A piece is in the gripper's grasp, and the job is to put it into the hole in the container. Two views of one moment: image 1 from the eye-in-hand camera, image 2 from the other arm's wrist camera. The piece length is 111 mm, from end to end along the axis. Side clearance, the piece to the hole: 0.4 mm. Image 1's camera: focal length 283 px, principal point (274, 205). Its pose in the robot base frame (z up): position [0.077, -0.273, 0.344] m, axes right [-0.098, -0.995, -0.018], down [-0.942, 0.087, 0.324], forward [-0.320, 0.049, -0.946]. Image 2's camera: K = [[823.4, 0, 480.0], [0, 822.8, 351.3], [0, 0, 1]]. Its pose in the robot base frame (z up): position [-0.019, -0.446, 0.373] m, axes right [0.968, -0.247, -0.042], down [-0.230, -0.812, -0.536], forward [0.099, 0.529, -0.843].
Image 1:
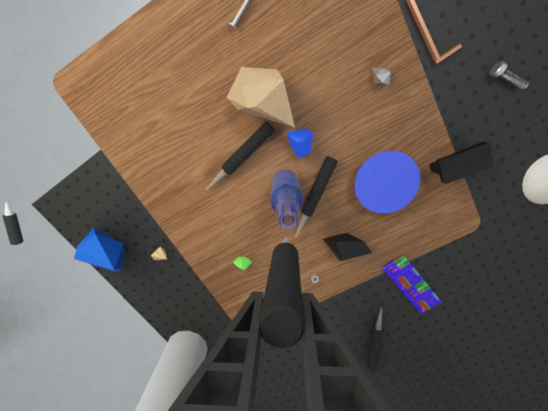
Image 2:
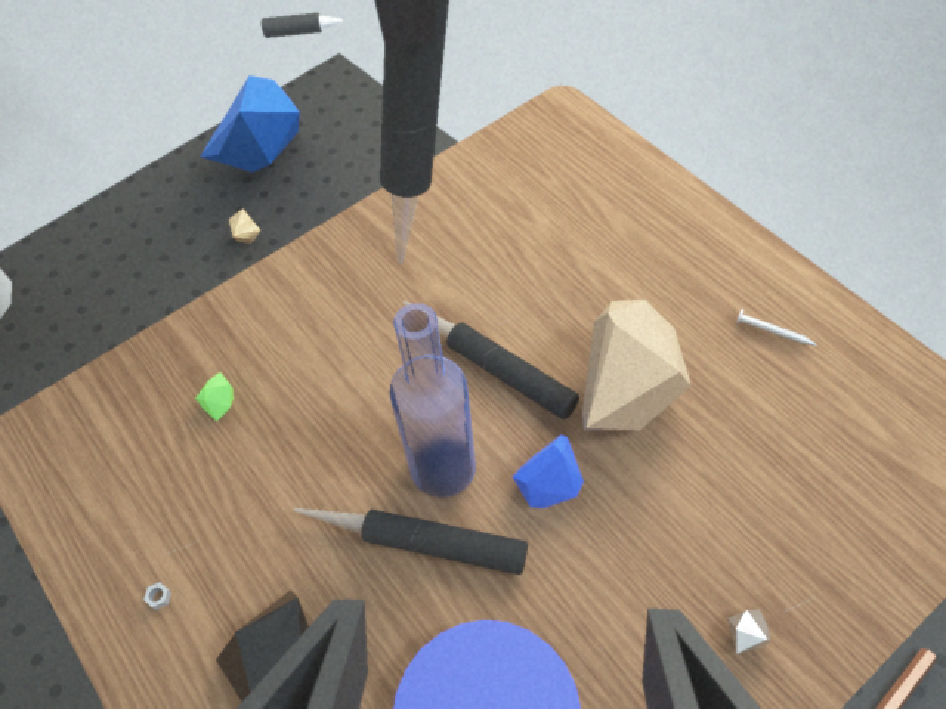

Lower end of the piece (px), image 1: (286, 238)
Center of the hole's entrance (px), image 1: (288, 220)
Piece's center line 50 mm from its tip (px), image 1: (284, 263)
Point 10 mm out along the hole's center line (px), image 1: (288, 225)
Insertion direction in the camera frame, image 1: [0.02, -0.32, 0.95]
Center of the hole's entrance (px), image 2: (415, 320)
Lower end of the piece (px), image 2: (400, 262)
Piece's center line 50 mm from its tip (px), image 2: (408, 144)
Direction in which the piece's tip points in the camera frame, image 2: [-0.12, 0.59, 0.80]
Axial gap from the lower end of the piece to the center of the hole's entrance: 31 mm
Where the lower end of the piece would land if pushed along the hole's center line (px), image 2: (410, 316)
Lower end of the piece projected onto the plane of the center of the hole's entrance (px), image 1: (285, 221)
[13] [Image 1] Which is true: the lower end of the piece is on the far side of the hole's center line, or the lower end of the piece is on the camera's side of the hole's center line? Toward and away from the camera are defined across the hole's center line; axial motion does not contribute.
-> Far side
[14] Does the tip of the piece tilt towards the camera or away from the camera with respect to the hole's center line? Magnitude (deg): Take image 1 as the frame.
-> Away, 10 deg
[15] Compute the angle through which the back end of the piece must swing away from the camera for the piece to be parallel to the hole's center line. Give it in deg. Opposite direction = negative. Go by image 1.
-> 10
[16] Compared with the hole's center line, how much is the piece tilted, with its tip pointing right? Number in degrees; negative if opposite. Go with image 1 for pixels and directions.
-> 2
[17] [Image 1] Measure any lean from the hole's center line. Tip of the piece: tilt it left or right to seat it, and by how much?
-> Left by 2°
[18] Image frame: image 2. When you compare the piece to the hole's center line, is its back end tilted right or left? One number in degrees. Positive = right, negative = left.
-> 10
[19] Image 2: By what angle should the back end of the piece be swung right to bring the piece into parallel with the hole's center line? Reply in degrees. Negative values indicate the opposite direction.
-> -10
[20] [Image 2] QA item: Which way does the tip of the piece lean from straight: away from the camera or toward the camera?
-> The tip leans 2° toward the camera.
